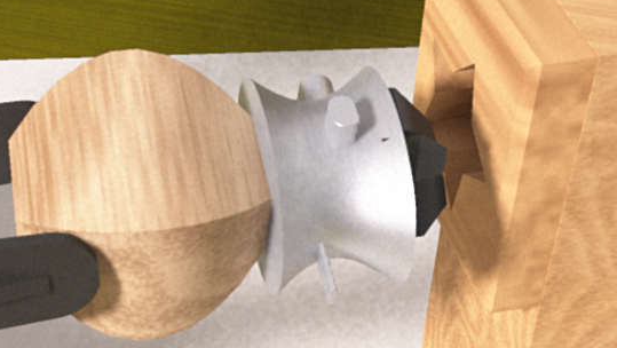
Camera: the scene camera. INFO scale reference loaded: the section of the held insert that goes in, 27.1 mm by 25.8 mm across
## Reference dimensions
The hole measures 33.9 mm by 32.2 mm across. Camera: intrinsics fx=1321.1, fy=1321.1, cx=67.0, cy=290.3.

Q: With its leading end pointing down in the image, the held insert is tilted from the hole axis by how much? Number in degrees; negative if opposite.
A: 3

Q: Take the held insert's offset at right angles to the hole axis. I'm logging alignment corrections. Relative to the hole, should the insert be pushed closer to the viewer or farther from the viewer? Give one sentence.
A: It should be pushed farther from the viewer.

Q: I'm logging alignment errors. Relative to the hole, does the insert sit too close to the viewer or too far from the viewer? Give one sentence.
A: It sits too close to the viewer.

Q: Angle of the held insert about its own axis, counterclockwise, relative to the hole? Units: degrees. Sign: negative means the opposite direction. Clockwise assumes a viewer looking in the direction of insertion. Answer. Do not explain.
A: -10

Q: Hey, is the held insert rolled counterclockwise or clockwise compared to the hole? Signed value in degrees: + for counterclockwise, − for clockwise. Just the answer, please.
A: -10
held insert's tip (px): (435, 168)
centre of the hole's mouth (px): (452, 123)
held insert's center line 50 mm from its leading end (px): (142, 194)
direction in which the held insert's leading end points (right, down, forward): [1.00, -0.09, 0.03]
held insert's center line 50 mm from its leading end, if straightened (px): (144, 210)
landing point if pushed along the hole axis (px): (496, 159)
